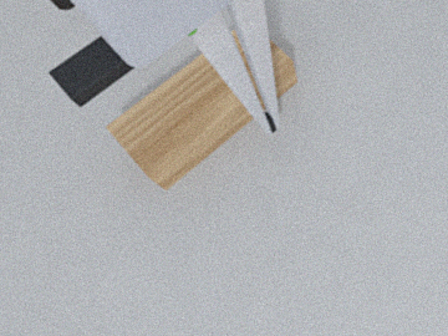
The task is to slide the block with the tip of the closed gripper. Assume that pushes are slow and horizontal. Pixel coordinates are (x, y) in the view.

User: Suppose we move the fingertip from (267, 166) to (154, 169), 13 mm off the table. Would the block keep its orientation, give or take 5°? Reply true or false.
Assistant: false
